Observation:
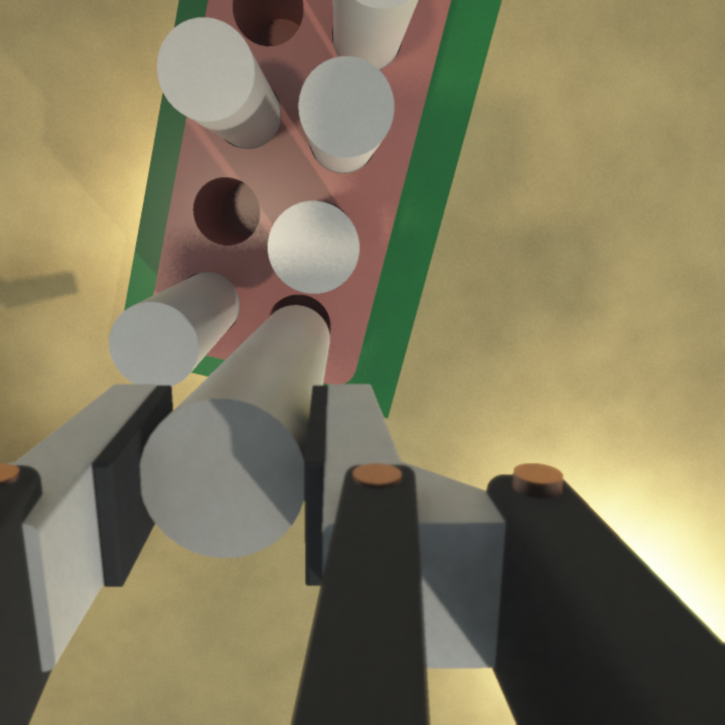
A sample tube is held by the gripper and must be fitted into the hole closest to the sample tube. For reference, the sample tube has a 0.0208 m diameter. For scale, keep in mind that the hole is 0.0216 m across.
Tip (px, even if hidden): [296, 338]
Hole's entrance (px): [298, 326]
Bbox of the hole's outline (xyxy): [266, 294, 330, 357]
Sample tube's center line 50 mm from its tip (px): [280, 368]
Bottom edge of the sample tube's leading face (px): [296, 368]
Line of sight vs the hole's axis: 10°
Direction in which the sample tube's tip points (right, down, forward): [0.00, -0.18, 0.98]
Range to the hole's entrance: 23.0 cm
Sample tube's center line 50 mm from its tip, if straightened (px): [284, 379]
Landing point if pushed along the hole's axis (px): [299, 327]
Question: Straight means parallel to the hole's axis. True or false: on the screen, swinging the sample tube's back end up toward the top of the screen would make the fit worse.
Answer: True
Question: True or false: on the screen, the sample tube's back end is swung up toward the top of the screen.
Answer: True
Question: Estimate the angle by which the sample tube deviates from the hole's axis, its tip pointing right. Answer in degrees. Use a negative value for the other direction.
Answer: +1
